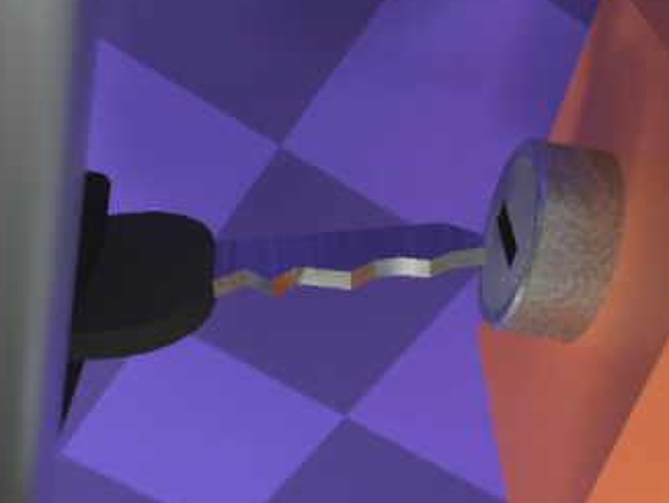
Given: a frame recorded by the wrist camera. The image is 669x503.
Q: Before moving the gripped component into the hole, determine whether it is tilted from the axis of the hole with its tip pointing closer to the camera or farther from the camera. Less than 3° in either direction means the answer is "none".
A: closer
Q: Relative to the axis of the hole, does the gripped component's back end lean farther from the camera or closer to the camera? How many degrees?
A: farther, 4.4°
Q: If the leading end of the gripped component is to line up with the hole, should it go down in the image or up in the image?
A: up
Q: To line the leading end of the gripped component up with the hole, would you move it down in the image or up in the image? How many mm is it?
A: up, 1.9 mm
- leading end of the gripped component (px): (482, 249)
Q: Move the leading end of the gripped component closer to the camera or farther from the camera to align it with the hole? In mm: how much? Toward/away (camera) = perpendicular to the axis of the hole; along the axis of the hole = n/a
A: closer, 2.3 mm
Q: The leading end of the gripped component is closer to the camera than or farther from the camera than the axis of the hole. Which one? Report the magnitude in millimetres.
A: farther, 2.3 mm
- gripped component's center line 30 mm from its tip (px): (172, 275)
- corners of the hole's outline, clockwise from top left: (504, 198), (518, 248), (509, 271), (496, 219)
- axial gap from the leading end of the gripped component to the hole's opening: 1.3 mm
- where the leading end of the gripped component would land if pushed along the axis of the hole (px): (496, 251)
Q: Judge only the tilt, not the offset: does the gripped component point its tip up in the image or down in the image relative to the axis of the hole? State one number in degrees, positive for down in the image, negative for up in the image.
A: -15.3
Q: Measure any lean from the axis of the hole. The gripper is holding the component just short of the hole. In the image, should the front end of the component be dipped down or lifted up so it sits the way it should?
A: down
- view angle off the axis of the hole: 74.7°
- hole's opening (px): (507, 233)
